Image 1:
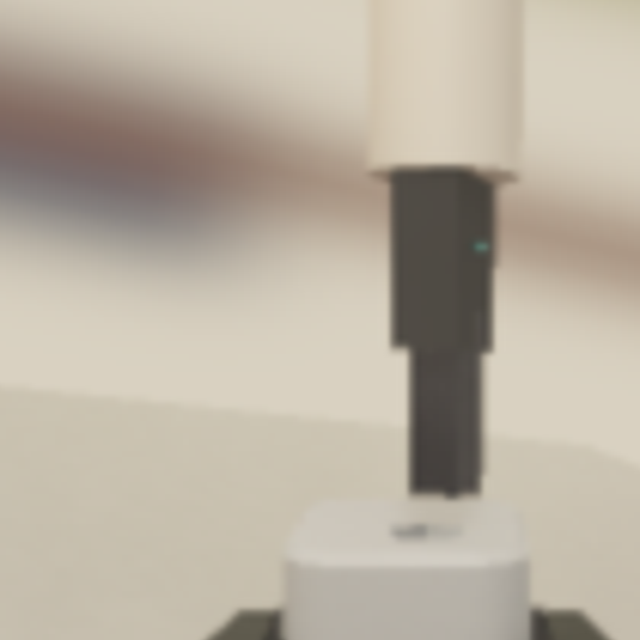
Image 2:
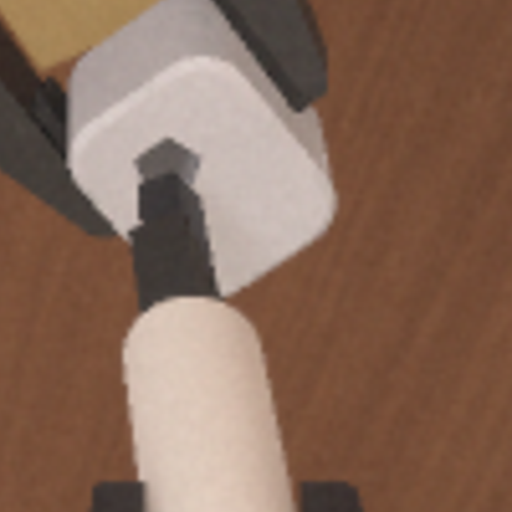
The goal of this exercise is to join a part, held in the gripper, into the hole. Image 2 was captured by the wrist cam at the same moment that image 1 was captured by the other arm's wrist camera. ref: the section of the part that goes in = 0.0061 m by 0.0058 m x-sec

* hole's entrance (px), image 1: (426, 532)
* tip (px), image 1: (441, 495)
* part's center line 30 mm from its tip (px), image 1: (446, 94)
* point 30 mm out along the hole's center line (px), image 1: (424, 126)
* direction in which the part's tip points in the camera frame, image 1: [-0.01, 0.99, 0.14]
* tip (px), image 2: (165, 197)
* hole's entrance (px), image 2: (168, 168)
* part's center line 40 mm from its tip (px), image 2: (214, 482)
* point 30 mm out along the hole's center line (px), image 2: (182, 340)
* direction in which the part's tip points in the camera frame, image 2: [-0.06, -0.63, 0.77]
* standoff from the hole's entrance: 2.7 mm
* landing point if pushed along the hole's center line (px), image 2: (164, 183)
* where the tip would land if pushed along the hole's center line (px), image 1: (441, 529)
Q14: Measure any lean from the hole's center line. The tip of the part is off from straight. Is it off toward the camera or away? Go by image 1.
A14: toward
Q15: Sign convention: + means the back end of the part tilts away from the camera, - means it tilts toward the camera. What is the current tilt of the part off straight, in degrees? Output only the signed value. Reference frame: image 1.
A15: +6
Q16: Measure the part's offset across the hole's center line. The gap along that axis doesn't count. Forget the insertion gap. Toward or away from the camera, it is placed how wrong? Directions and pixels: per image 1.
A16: Too far away from the camera
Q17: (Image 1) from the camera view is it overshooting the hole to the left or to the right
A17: to the right
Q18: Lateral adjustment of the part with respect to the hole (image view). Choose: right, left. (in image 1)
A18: Left
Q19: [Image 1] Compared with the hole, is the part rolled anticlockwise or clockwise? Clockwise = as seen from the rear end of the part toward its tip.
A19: clockwise
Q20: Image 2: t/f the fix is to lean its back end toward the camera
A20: true
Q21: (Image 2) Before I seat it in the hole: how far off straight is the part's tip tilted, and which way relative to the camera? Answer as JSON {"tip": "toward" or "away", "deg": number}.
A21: {"tip": "toward", "deg": 6}
